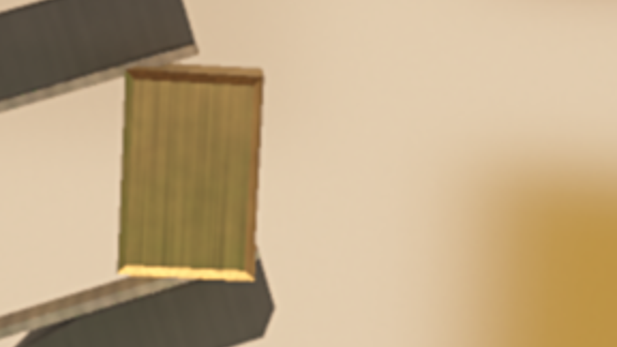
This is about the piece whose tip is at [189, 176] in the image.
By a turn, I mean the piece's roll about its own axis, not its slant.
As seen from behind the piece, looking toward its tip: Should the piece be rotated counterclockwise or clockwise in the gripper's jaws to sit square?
clockwise

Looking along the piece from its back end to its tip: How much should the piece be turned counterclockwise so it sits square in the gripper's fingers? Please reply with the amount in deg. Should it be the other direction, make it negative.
-19

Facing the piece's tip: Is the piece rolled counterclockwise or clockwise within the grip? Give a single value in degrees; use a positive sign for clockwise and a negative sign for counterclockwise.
+19
